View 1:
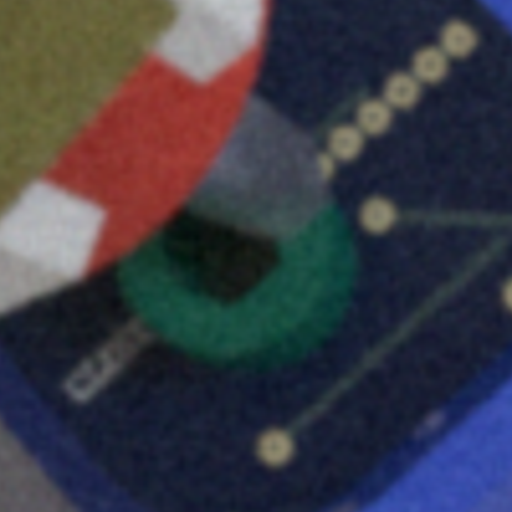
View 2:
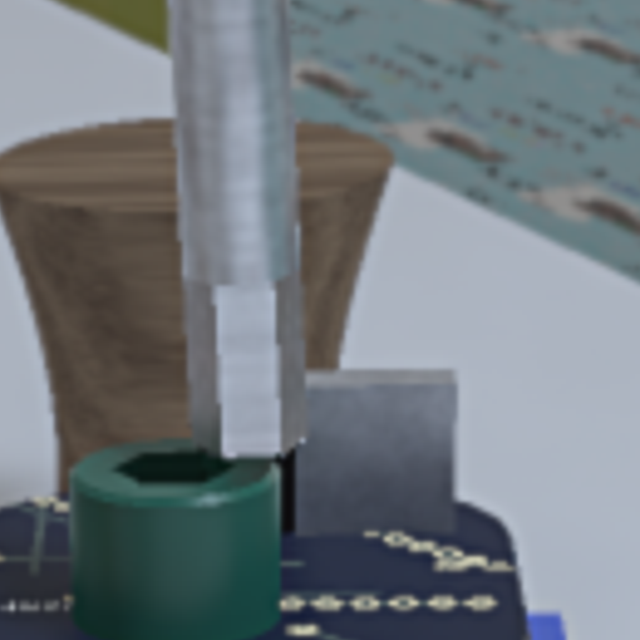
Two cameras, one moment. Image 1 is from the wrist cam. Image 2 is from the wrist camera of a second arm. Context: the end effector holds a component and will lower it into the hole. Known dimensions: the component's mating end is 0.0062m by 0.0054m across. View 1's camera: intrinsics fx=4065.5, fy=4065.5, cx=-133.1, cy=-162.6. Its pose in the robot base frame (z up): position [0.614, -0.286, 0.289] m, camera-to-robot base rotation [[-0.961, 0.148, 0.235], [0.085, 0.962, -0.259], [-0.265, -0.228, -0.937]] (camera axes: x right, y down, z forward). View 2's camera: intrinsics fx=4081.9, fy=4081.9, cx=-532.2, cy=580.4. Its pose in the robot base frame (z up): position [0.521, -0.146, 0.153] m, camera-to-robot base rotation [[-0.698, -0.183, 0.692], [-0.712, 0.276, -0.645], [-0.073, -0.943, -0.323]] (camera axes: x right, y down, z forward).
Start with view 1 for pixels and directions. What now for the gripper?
Turn the component 3° clockwise, as seen from its tail end. Move the component 3.1 mm left and 2.8 mm down in the image. Then guide it straight in.
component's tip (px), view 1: (274, 185)
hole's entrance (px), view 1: (220, 244)
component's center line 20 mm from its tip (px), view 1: (194, 136)
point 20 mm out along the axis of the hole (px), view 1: (142, 186)
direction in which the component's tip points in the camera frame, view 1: [0.28, 0.19, 0.94]
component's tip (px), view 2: (250, 446)
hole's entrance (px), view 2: (173, 467)
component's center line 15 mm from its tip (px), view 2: (237, 178)
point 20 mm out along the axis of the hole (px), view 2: (166, 107)
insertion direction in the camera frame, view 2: [0.07, 0.94, 0.32]
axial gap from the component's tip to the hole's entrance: 1.1 mm
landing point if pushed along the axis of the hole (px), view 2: (250, 465)
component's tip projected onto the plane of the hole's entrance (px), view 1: (278, 188)

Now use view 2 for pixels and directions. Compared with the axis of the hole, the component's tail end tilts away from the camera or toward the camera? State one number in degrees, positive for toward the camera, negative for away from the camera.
1
